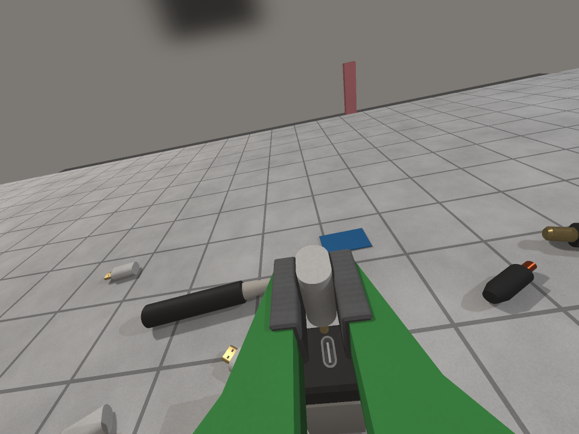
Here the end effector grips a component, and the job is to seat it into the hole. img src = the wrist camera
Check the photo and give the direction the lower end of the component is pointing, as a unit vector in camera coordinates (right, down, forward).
[0.18, 0.81, 0.55]
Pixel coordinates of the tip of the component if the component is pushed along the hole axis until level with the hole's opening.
(328, 350)
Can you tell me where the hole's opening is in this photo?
(328, 351)
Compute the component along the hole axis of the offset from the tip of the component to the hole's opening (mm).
18 mm
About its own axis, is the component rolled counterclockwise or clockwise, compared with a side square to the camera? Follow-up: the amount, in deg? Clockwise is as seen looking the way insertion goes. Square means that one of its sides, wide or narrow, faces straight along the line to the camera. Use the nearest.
Clockwise, 3 deg
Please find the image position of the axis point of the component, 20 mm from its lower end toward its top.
(314, 275)
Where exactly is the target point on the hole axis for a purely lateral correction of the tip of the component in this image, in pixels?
(323, 321)
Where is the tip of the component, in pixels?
(323, 320)
